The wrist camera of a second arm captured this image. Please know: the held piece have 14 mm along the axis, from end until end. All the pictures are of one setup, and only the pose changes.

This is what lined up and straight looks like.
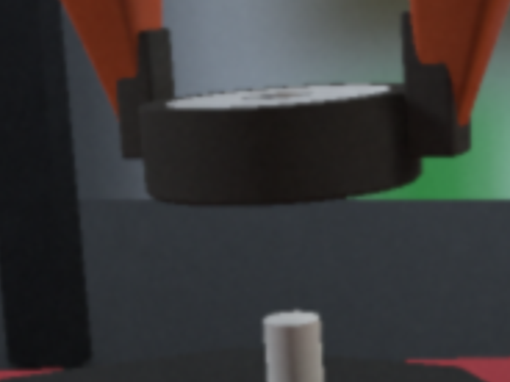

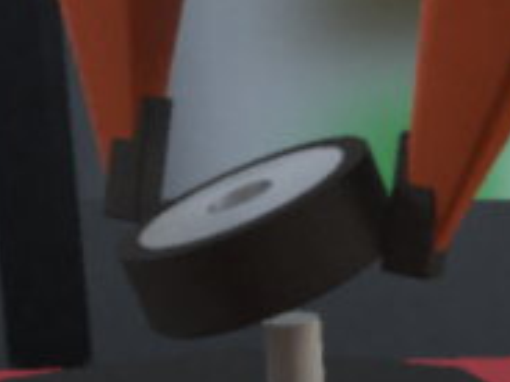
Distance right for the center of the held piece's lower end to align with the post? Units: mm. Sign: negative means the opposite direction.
2.3

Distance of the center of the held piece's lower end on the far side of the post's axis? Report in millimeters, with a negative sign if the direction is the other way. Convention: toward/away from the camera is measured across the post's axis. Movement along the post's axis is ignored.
0.8

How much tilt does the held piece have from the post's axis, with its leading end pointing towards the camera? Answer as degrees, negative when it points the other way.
-6

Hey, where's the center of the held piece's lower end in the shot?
(274,273)

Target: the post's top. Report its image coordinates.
(291,318)

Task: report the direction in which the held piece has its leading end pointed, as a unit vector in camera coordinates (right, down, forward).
[0.41, 0.89, 0.21]

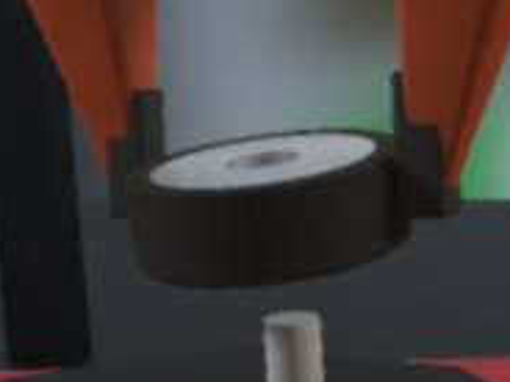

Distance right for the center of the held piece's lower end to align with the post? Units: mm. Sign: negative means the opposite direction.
2.1

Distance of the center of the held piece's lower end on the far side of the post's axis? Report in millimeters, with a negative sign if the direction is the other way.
-3.4

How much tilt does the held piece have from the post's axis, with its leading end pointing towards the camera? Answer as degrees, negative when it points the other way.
-4

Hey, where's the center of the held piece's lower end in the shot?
(273,246)

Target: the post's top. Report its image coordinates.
(291,318)

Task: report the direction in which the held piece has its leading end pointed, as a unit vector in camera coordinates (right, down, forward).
[0.15, 0.96, 0.23]

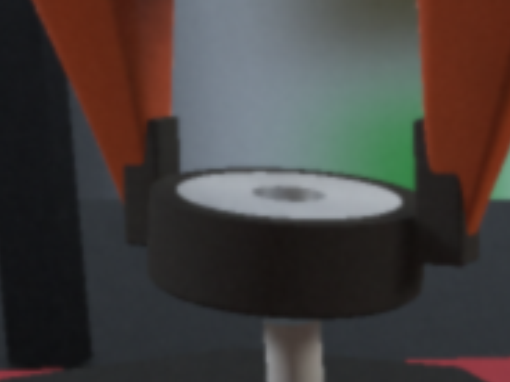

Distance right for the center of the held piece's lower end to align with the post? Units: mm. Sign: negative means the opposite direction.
1.0

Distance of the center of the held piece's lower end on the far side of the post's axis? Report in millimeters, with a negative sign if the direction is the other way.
-1.7

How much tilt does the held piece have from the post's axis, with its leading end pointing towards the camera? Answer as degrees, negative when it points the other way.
-3

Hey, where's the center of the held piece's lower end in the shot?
(283,280)

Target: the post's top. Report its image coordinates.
(291,318)

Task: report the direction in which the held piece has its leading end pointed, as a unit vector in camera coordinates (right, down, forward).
[-0.03, 0.97, 0.23]

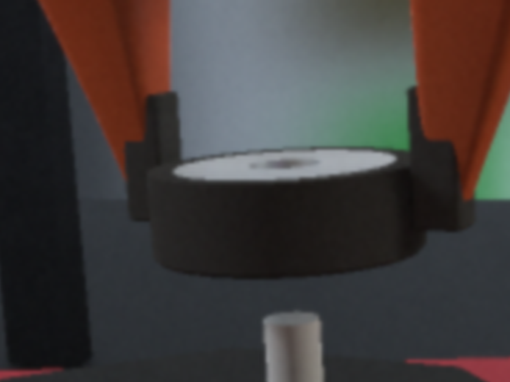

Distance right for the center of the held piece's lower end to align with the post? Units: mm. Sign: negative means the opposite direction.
-0.2

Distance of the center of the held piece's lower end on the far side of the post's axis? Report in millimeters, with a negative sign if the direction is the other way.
0.4

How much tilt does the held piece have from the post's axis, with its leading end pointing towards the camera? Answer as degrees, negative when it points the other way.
0

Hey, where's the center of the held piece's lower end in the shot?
(288,251)

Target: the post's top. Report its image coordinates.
(291,318)

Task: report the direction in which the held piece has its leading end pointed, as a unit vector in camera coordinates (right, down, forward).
[0.07, 0.98, 0.17]

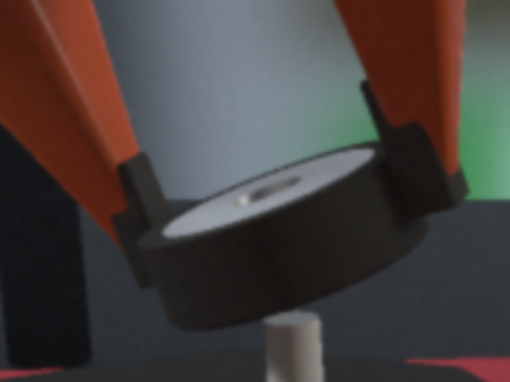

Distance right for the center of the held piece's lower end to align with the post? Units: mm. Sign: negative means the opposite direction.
-1.7

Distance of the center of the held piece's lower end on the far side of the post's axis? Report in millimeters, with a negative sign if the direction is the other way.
-4.1

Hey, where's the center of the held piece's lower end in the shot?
(299,274)

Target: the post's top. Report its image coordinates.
(291,318)

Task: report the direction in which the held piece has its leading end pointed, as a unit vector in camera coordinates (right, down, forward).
[0.37, 0.92, 0.14]

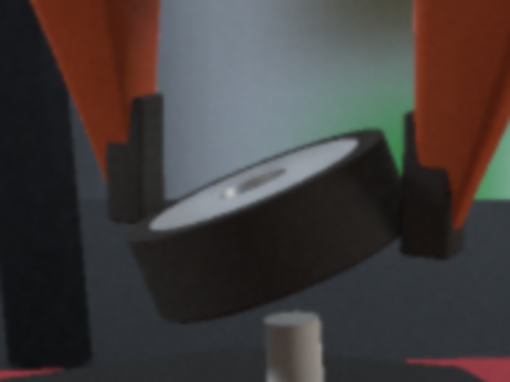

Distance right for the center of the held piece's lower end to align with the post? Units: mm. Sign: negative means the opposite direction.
0.3

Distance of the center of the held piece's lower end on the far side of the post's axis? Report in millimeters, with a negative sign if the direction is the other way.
-1.7

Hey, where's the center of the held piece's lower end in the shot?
(286,264)

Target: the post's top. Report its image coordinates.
(291,318)

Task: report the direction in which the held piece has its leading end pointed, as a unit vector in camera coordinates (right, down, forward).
[0.39, 0.91, 0.14]

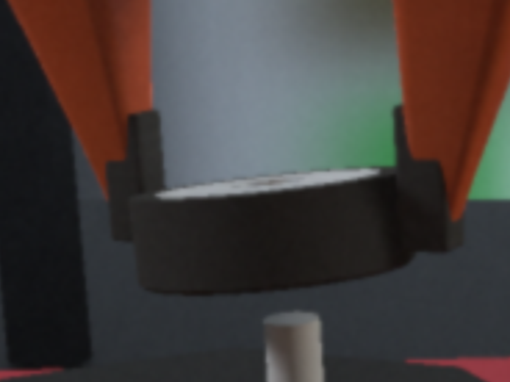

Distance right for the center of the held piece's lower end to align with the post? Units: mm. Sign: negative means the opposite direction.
1.9

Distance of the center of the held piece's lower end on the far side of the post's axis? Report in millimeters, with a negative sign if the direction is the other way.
-4.3

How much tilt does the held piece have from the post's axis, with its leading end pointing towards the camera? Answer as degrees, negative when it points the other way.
4

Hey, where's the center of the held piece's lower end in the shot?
(276,272)

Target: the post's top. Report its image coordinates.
(291,318)

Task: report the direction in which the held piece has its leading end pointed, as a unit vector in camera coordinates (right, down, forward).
[0.11, 0.99, 0.09]
